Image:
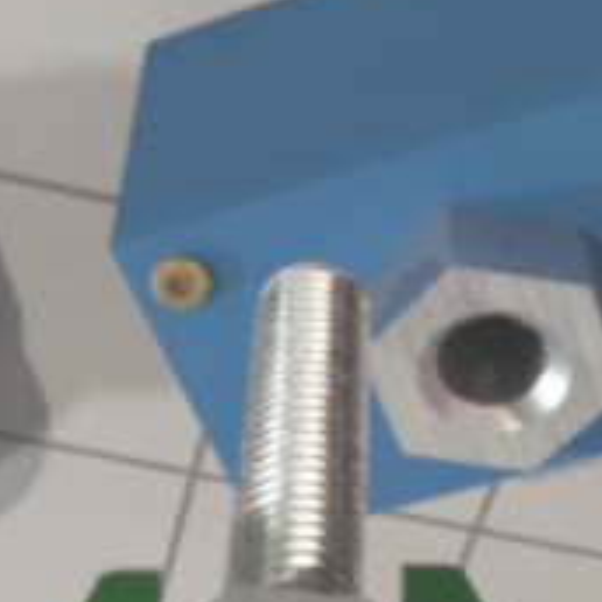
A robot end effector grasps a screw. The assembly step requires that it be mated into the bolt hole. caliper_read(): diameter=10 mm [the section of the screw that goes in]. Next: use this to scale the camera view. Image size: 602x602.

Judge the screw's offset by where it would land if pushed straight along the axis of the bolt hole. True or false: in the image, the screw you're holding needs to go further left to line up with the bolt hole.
False
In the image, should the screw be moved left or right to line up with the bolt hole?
Right
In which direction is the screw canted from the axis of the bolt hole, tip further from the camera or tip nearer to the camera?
further
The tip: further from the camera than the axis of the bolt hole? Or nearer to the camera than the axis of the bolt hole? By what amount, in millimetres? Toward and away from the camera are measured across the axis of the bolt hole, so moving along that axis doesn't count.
15 mm nearer
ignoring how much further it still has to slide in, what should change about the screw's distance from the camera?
make it farther
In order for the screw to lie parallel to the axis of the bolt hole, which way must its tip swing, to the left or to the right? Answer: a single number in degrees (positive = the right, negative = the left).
-1
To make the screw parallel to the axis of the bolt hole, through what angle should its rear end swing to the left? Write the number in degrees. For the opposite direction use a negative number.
-1
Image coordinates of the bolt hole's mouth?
(493,373)
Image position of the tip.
(314,309)
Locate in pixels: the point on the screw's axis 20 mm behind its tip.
(304,442)
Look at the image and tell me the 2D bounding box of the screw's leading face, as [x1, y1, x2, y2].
[259, 261, 369, 356]
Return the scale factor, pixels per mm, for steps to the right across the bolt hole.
10.6
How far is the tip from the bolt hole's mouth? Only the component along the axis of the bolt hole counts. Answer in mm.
9 mm
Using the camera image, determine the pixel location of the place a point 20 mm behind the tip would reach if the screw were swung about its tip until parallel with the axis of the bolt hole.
(310,455)
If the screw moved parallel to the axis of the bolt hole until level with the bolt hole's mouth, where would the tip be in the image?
(315,249)
